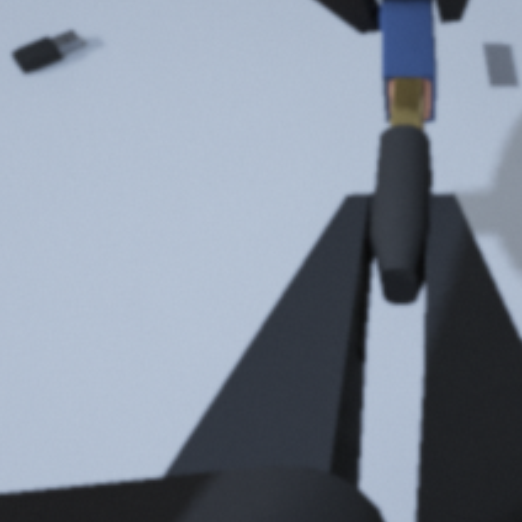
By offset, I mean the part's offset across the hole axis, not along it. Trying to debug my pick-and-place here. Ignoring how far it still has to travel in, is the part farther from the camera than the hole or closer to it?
Closer

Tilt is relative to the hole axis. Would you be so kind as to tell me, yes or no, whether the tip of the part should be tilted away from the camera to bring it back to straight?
No

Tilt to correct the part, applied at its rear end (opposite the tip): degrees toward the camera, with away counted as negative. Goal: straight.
-15°

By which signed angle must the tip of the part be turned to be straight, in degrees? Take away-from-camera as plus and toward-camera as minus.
-15°

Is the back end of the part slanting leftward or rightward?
It slants leftward.
